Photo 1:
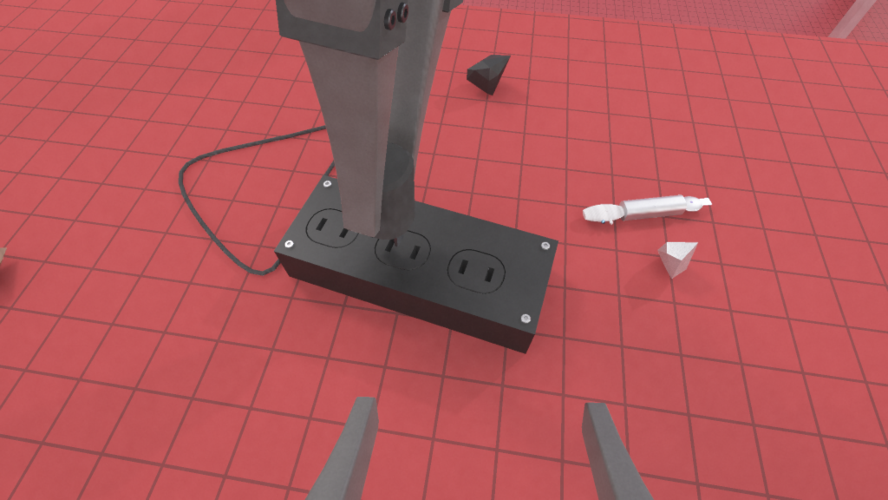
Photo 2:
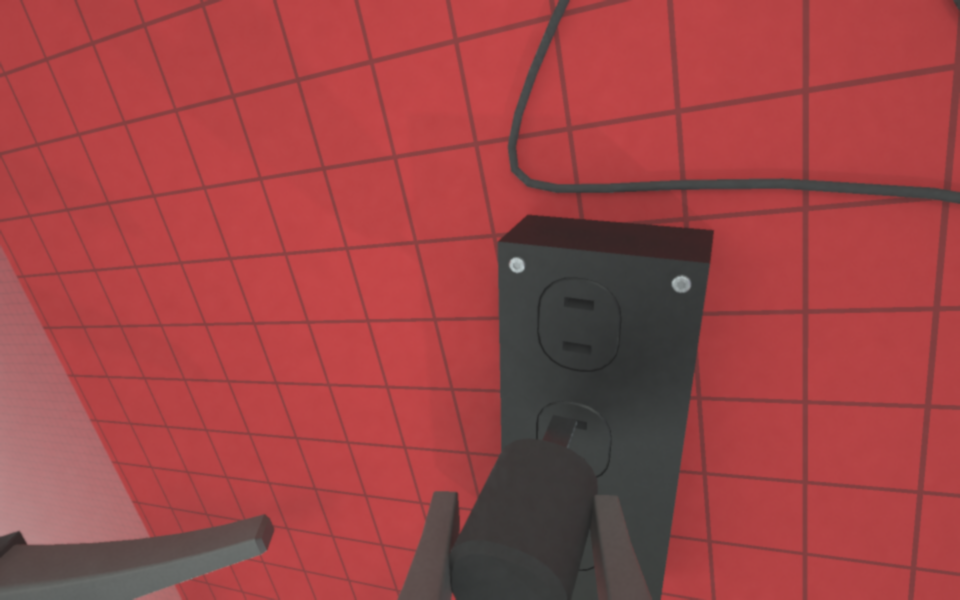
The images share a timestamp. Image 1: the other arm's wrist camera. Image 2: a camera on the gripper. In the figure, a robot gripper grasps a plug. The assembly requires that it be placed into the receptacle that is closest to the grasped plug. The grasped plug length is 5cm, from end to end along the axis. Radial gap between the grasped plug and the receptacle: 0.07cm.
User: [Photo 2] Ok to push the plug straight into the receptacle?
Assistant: Not yet. Turn the plug 3 degrees counterclockwise, as seen from its tail end. Shift the plug 3 mm right and 6 mm away from the camera. Then push it straight in.
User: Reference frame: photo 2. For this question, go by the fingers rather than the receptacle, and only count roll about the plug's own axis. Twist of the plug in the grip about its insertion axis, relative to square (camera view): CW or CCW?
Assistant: CW
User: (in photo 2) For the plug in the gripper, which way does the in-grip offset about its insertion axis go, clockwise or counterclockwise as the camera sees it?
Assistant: clockwise
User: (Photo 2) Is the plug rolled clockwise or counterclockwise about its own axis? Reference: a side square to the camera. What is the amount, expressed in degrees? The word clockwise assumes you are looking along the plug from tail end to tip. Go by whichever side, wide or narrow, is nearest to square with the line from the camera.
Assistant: counterclockwise, 11 degrees
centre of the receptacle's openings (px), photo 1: x=402, y=248
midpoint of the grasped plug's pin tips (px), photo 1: x=386, y=237
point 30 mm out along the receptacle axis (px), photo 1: x=397, y=210
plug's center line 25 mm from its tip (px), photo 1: x=382, y=203
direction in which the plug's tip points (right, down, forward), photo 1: [-0.04, 0.54, 0.84]
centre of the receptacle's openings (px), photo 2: x=572, y=441
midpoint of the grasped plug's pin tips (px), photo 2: x=563, y=437
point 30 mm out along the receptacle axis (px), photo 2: x=542, y=517
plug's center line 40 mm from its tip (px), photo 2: x=517, y=557
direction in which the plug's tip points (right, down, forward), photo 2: [0.36, -0.43, 0.83]
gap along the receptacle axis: 8 mm
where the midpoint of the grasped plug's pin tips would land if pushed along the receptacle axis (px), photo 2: x=570, y=421
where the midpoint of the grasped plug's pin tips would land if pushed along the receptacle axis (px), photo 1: x=388, y=246
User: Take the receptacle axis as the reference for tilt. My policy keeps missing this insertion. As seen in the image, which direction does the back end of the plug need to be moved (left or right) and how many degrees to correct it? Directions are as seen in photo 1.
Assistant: Left, 2 degrees
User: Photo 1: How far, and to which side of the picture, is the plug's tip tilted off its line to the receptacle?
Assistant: 2° to the left
